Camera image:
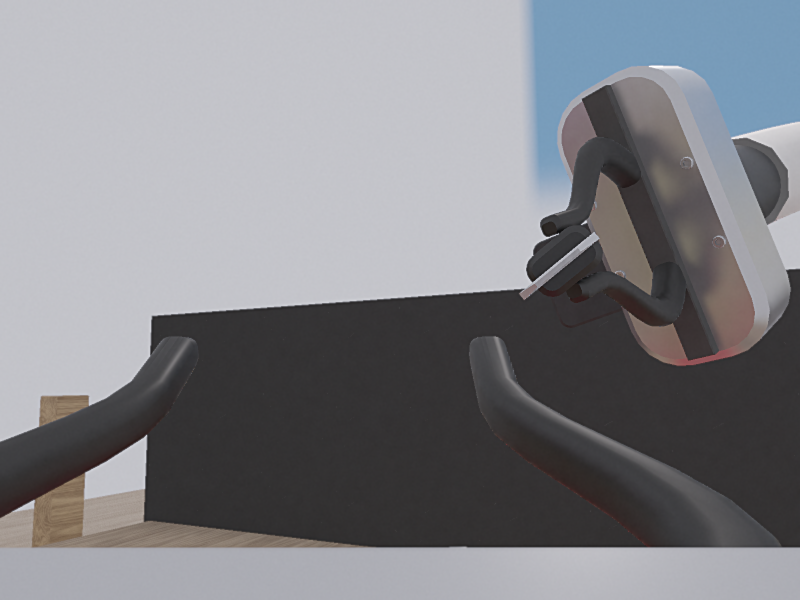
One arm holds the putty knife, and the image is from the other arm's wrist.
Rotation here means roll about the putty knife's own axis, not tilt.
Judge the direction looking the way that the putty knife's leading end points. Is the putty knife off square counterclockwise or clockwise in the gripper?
Clockwise
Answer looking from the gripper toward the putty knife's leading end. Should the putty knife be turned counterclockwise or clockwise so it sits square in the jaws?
Counterclockwise
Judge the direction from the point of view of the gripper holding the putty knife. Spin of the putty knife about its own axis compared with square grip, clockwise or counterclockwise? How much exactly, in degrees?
Clockwise, 18 deg
